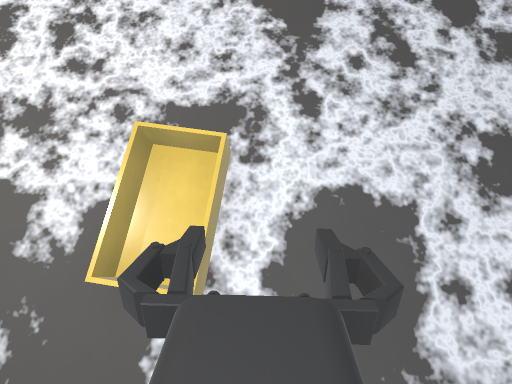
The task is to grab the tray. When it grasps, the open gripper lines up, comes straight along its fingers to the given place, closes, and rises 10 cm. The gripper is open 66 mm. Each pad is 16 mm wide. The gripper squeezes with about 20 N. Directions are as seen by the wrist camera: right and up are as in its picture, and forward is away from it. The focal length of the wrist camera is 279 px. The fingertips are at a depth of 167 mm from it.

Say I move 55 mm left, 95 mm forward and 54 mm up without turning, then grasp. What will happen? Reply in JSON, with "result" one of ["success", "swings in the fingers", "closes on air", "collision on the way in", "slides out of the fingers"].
{"result": "success"}

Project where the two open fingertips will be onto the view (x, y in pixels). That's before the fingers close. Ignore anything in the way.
[164, 163] and [234, 164]

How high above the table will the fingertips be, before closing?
24 mm
